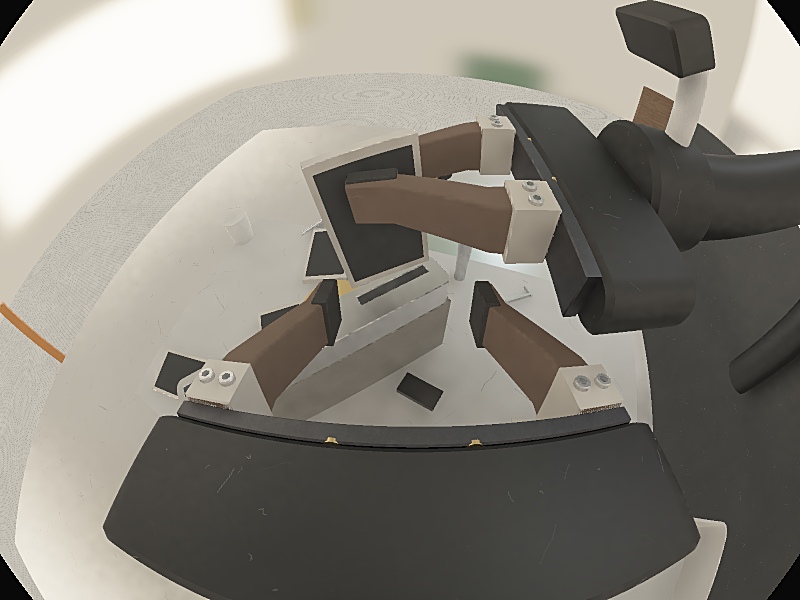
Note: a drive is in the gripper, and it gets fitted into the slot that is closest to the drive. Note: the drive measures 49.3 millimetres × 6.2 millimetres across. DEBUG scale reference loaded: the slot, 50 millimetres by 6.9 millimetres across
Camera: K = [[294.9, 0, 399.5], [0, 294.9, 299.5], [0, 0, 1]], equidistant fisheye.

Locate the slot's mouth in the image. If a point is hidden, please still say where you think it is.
(393, 283)
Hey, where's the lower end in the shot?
(389, 270)
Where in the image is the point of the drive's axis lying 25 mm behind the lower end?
(382, 242)
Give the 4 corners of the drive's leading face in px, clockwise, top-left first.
(349, 281), (425, 253), (429, 260), (352, 289)
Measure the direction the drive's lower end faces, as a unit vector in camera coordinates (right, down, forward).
[0.12, 0.54, 0.83]
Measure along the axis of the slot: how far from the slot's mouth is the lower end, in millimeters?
14 mm
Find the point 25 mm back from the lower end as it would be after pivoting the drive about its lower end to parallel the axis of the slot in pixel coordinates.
(386, 240)
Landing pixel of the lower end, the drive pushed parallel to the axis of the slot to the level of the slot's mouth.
(390, 285)
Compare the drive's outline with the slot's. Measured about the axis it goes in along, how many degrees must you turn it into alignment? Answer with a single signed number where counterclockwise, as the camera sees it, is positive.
+12 degrees
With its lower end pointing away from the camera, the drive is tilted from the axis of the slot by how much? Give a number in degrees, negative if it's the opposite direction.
3
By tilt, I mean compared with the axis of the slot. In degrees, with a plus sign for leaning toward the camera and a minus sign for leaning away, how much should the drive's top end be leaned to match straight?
-3°
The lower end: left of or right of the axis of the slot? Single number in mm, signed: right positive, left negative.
-2
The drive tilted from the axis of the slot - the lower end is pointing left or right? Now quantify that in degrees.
6° right
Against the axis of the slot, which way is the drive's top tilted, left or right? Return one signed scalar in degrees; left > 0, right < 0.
6
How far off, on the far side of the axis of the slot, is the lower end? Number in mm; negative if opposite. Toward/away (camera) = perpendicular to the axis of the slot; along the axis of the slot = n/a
-1
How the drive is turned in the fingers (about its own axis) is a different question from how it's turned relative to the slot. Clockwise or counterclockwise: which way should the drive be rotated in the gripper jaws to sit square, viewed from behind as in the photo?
Clockwise
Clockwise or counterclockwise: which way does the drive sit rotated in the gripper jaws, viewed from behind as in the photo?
Counterclockwise
